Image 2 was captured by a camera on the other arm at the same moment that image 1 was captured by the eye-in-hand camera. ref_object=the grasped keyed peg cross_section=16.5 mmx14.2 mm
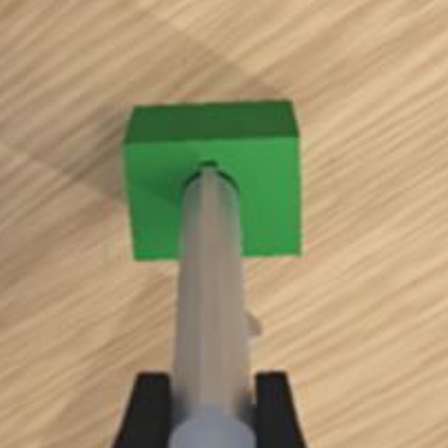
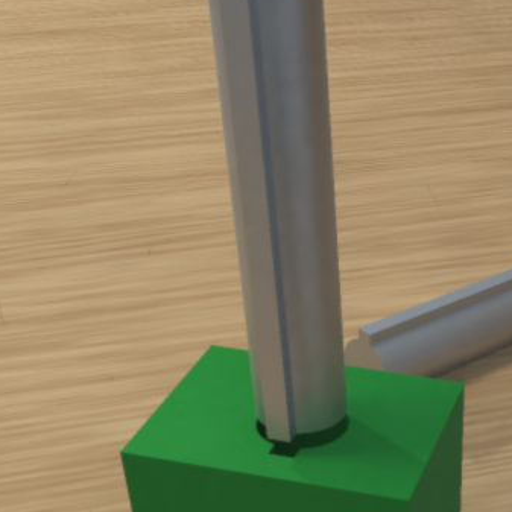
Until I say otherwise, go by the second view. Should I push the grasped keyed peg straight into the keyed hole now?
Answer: Yes. It's lined up and straight, so guide it straight in.
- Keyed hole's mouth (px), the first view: (210, 195)
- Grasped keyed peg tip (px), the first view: (210, 199)
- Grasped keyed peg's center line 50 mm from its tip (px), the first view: (211, 307)
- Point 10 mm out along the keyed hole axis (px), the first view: (209, 212)
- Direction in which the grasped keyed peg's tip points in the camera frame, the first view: [-0.04, -0.43, 0.90]
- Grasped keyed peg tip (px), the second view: (301, 409)
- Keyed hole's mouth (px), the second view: (302, 422)
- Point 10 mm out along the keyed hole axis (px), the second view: (298, 367)
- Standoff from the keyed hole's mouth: 3 mm
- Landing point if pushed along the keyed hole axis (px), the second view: (302, 422)
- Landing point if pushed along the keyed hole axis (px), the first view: (210, 195)
